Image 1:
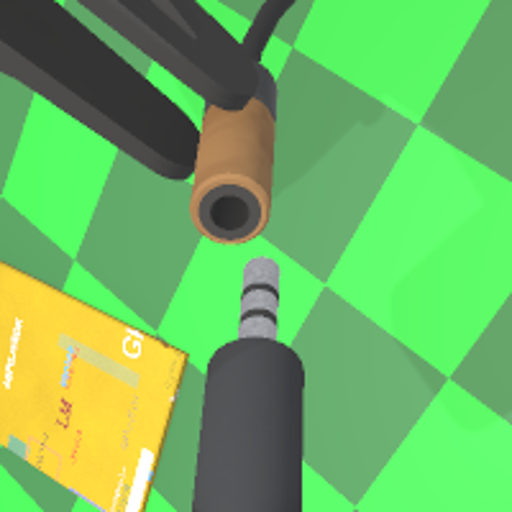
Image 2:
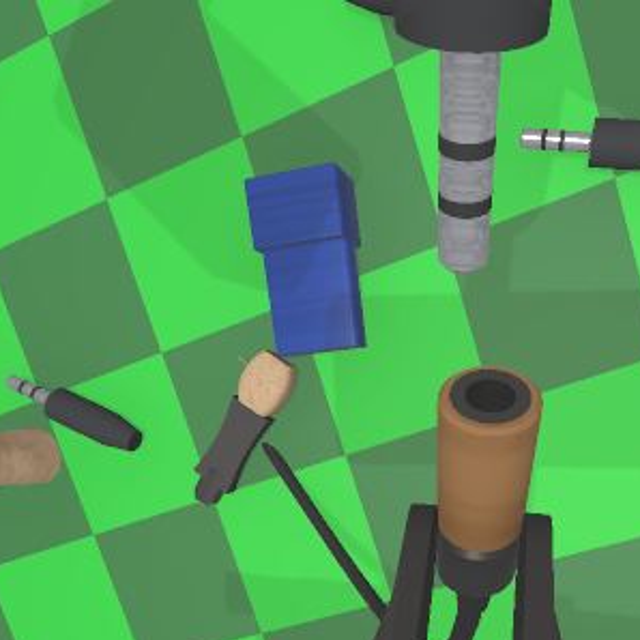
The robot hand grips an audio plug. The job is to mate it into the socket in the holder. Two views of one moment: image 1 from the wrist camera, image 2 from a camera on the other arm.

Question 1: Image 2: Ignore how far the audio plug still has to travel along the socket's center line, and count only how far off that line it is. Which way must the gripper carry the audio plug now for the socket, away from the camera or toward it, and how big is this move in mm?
Toward the camera, 2.6 mm.
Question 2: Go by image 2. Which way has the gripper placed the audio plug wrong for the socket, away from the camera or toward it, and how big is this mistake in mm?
Away from the camera, 2.6 mm.
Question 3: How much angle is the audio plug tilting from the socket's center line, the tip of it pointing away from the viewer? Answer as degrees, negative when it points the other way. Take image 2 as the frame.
0.0
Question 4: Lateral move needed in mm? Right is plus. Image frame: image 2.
2.7 mm
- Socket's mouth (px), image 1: (229, 212)
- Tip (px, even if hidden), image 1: (261, 268)
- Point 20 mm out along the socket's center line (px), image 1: (215, 349)
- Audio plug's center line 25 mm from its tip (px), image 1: (248, 473)
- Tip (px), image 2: (462, 264)
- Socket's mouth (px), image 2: (490, 395)
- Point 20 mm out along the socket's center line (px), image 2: (514, 118)
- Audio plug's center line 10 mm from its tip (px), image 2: (468, 108)
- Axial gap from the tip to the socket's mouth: 9.5 mm
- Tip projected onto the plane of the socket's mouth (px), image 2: (458, 373)
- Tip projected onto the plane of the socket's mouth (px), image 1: (265, 207)
